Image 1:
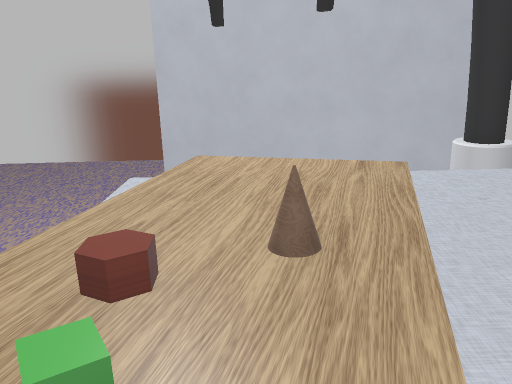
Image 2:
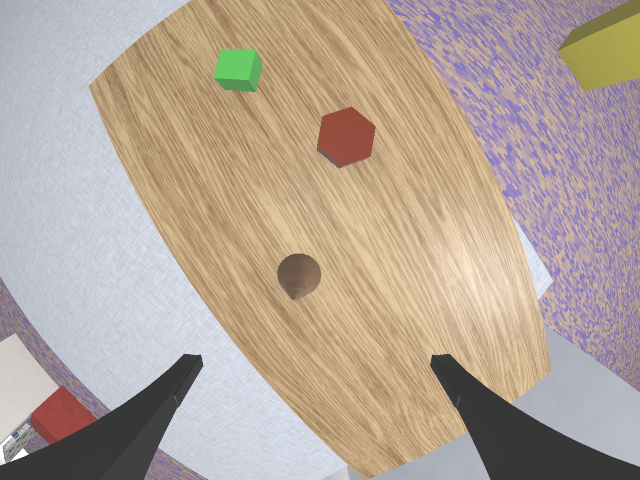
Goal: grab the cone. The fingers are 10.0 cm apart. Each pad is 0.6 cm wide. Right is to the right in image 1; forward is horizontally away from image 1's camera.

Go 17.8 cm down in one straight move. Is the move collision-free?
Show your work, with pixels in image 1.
Path of the gripper's tip: (264, 19) to (269, 250)
Height above the table: 17.2 cm to -0.5 cm
After 17.3 cm, a finger hits the table at (227, 230).
Answer: No.
